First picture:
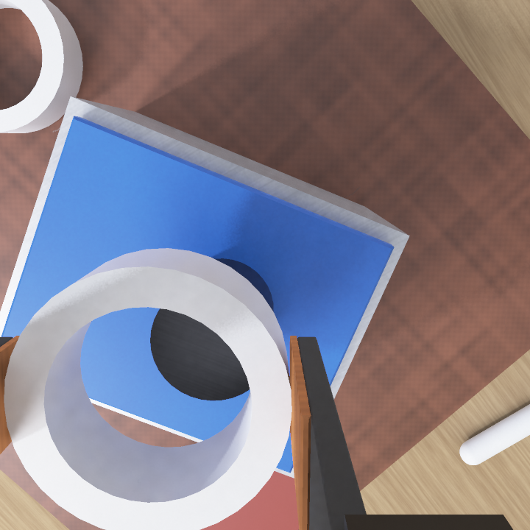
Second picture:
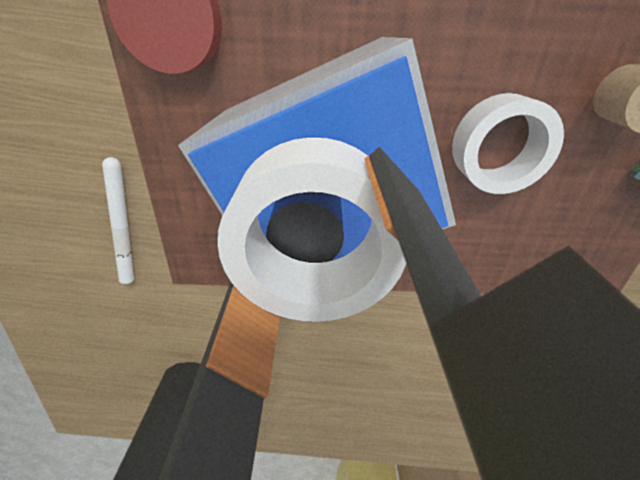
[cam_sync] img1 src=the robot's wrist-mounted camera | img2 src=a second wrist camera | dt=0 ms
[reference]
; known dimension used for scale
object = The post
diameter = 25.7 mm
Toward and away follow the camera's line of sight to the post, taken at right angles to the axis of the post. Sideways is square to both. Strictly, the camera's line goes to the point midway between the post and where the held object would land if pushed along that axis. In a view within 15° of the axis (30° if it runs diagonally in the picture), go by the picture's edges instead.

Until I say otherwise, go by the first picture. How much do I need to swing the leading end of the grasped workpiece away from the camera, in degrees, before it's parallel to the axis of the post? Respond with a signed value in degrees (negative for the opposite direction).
-1.3

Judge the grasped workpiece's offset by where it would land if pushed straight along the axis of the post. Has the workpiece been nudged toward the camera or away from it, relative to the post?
Away from it

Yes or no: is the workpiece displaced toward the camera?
No
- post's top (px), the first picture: (212, 342)
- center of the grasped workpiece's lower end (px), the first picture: (167, 366)
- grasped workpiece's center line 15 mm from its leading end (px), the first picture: (153, 396)
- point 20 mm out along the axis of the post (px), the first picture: (201, 381)
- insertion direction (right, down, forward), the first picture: [0.01, -0.20, 0.98]
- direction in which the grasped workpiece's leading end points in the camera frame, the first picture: [0.00, -0.18, 0.98]
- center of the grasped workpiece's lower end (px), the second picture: (315, 217)
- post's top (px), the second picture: (305, 237)
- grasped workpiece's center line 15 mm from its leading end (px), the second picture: (313, 244)
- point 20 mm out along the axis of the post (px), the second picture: (300, 274)
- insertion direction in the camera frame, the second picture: [0.02, -0.52, 0.85]
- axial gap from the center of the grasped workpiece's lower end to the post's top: 0.30 cm
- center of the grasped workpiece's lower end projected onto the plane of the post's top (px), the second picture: (315, 212)
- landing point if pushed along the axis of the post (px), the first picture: (169, 361)
